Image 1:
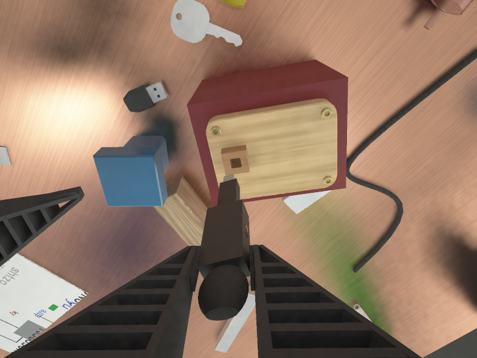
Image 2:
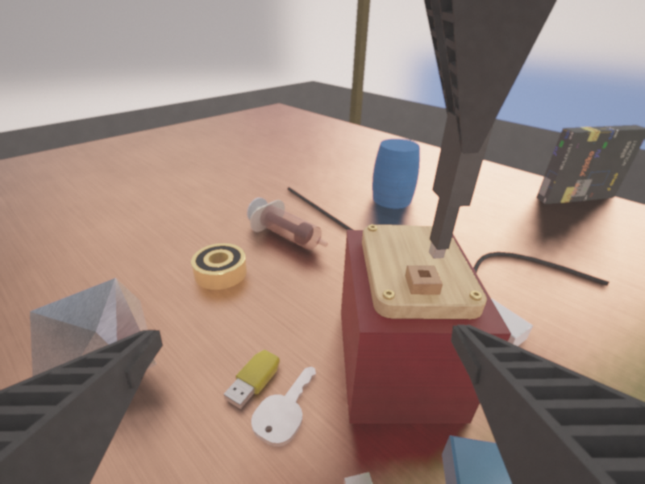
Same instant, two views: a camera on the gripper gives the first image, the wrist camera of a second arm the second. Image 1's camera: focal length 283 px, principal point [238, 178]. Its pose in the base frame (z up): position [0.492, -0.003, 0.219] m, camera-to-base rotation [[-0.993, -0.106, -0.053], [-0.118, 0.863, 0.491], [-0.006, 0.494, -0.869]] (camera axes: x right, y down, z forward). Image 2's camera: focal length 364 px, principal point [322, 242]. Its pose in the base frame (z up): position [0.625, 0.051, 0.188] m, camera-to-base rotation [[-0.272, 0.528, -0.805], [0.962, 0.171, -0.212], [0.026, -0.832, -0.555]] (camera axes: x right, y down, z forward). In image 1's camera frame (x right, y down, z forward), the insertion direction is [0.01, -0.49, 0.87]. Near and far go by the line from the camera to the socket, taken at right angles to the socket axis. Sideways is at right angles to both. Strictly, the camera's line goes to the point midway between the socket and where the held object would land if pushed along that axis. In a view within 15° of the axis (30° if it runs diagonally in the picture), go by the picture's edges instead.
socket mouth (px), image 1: [235, 163]
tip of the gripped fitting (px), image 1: [230, 179]
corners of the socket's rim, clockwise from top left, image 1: [229, 159], [240, 157], [241, 167], [231, 168]
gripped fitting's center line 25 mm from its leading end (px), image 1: [228, 209]
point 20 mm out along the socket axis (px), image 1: [235, 182]
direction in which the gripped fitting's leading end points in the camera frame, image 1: [0.01, -0.49, 0.87]
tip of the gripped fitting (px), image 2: [436, 255]
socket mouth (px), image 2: [424, 273]
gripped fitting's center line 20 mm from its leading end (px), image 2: [446, 214]
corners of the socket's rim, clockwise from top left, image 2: [417, 269], [428, 270], [432, 277], [419, 277]
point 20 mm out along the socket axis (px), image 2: [433, 236]
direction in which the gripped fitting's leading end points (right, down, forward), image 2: [-0.03, 0.83, 0.55]
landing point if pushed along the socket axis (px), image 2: [430, 277]
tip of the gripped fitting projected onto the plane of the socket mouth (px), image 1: [231, 167]
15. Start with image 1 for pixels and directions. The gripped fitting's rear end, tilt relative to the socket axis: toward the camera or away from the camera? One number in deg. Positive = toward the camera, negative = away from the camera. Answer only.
0
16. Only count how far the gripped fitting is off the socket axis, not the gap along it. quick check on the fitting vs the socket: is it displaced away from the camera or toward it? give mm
away from the camera, 2.6 mm
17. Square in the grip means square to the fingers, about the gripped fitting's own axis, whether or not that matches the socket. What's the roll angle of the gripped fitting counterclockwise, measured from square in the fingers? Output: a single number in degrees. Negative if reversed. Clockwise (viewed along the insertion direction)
+17
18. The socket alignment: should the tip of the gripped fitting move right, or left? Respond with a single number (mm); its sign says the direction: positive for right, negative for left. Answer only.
+2.4
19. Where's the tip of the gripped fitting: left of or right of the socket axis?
left
